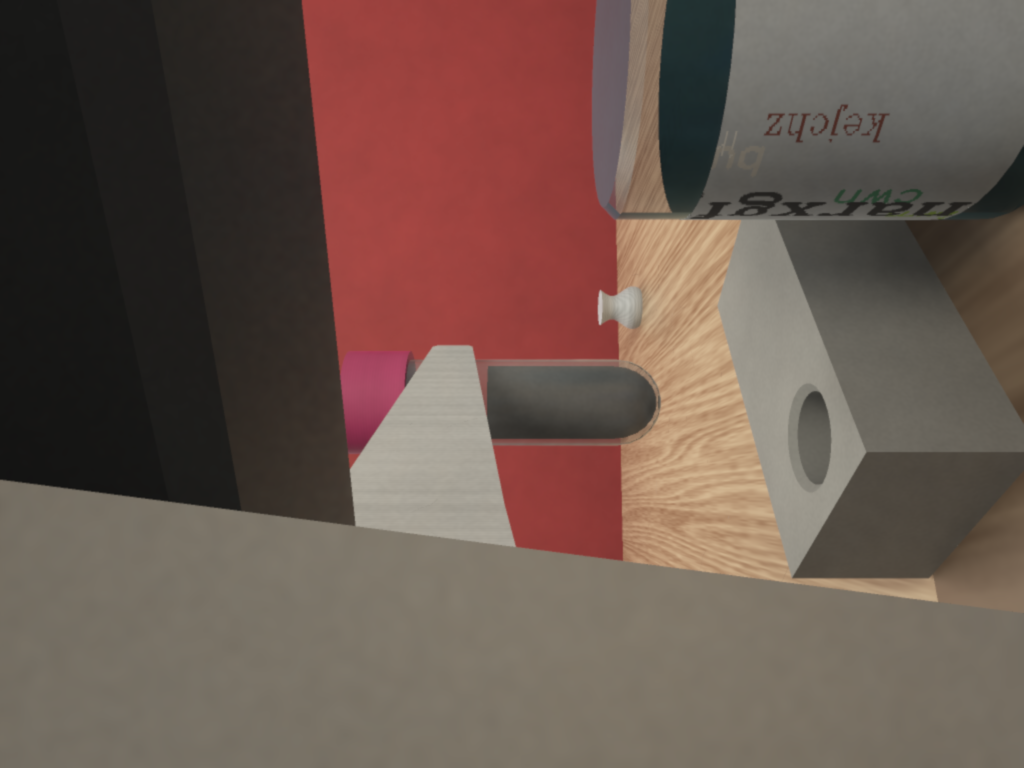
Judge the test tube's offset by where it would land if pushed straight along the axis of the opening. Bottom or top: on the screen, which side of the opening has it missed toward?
top

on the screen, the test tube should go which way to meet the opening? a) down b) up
a

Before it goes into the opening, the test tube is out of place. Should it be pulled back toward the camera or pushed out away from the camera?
Pulled back

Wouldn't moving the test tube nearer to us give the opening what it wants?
Yes

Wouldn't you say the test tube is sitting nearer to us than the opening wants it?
No
